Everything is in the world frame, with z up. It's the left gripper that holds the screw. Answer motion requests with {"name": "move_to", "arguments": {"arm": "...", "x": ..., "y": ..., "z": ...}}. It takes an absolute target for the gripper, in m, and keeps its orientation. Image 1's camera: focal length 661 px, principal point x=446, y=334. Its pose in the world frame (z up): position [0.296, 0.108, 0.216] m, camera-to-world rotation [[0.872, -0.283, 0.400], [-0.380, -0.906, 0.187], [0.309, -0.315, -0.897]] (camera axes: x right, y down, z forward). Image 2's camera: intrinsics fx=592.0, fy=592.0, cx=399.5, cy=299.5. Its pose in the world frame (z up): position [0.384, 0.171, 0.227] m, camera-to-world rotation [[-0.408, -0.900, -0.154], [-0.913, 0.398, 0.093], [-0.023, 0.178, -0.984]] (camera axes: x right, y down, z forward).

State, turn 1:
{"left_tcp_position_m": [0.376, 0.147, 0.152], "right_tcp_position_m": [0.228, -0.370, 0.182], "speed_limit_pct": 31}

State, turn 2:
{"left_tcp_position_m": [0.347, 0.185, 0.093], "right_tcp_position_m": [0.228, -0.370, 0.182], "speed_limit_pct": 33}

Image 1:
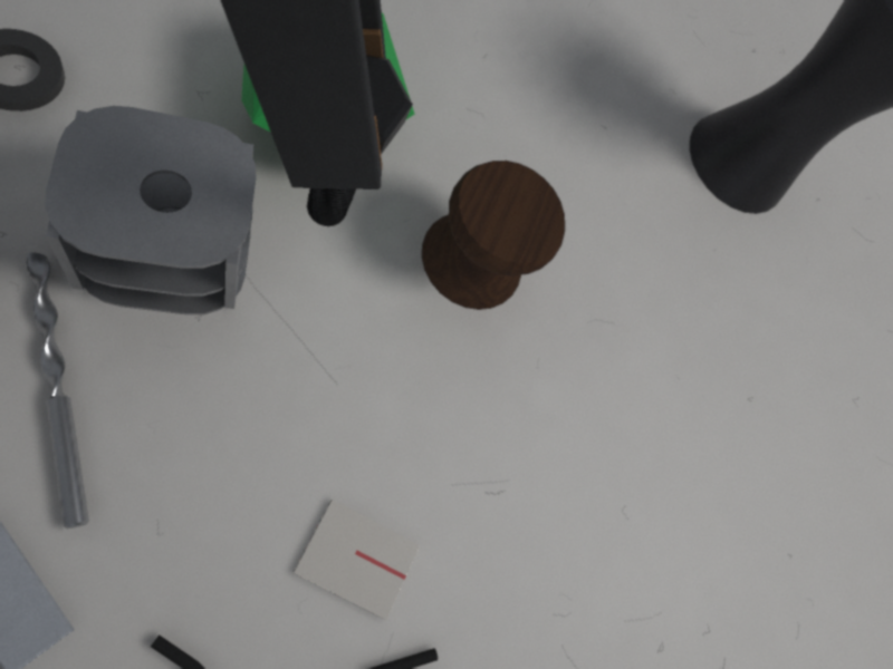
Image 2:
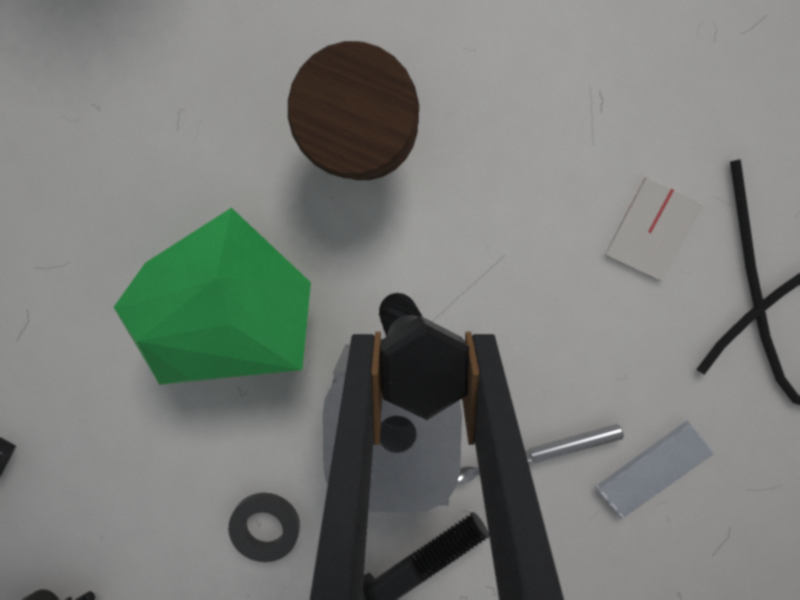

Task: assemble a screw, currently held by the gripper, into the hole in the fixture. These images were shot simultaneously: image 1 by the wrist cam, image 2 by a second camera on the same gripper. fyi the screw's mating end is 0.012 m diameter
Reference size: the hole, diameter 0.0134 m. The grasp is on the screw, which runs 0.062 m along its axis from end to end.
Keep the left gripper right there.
{"name": "move_to", "arguments": {"arm": "left", "x": 0.347, "y": 0.185, "z": 0.093}}

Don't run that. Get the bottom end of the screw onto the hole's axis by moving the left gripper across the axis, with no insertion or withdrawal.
{"name": "move_to", "arguments": {"arm": "left", "x": 0.307, "y": 0.203, "z": 0.093}}

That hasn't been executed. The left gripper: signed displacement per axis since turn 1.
[-0.029, 0.038, -0.059]

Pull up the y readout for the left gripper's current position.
0.185
